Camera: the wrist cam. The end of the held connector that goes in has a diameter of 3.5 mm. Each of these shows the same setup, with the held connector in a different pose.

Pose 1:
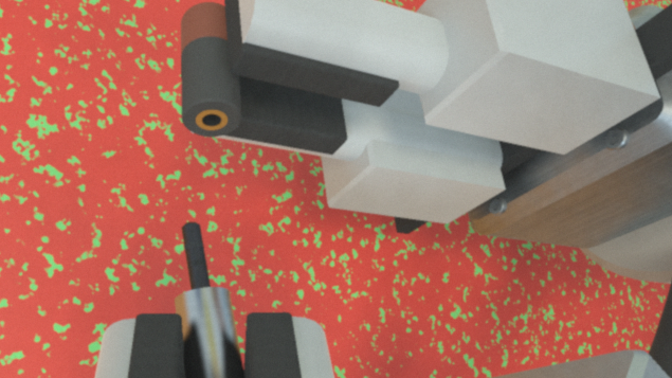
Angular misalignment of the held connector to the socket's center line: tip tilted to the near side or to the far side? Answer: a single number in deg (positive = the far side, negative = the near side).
-1
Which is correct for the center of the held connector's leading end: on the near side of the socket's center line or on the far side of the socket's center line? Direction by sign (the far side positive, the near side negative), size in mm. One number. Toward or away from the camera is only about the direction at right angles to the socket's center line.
0.7
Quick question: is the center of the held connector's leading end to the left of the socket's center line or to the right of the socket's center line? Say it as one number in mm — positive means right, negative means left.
-4.5
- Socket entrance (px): (211, 120)
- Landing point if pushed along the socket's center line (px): (189, 122)

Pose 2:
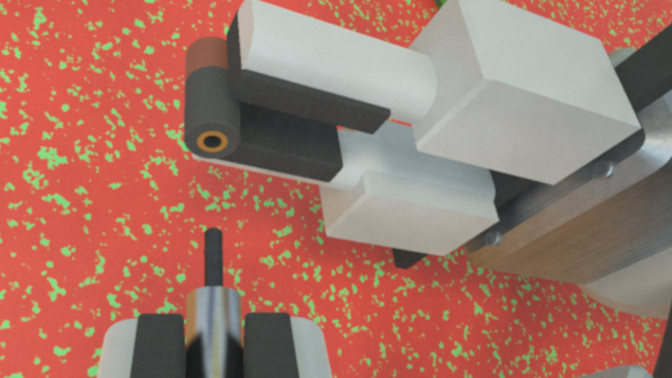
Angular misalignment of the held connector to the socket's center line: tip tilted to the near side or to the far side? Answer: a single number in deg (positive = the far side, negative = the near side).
0
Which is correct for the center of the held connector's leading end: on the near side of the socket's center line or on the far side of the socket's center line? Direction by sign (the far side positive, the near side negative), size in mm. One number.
0.0
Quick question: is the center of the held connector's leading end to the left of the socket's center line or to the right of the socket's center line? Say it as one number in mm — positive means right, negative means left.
0.0
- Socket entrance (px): (212, 141)
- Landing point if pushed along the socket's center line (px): (212, 141)

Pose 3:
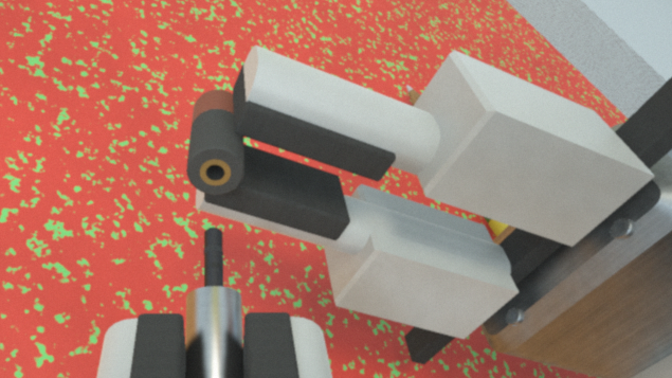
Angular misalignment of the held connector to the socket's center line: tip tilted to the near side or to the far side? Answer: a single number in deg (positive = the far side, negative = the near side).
-18
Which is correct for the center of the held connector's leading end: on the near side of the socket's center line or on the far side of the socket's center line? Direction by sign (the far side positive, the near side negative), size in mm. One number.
3.1
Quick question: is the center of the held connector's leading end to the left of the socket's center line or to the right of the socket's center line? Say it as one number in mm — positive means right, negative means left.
0.2
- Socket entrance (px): (215, 172)
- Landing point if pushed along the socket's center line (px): (215, 185)

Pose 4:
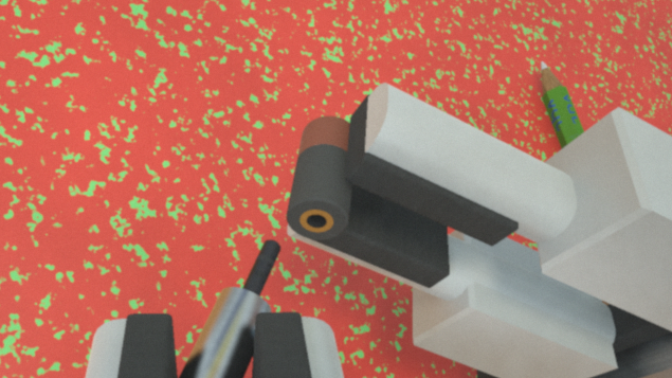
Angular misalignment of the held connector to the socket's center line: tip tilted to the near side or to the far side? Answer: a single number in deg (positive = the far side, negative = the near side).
-4
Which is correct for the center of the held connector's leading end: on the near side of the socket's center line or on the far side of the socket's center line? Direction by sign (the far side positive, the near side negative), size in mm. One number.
2.2
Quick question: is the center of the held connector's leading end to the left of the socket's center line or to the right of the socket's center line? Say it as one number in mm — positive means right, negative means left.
-7.3
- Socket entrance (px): (316, 221)
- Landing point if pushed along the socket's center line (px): (277, 222)
